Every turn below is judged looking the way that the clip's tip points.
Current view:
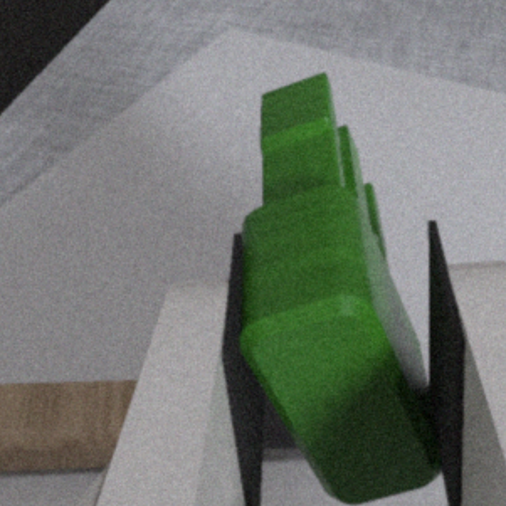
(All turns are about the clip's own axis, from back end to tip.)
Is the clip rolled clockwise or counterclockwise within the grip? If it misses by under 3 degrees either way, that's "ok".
Counterclockwise
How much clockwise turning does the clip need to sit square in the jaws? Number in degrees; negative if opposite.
17
